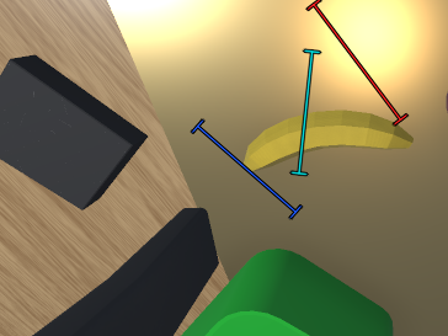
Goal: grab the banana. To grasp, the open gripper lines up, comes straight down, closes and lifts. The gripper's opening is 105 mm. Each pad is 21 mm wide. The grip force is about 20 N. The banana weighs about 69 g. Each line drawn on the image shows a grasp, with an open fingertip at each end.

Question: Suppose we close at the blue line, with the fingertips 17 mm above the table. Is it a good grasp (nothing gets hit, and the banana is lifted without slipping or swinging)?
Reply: No
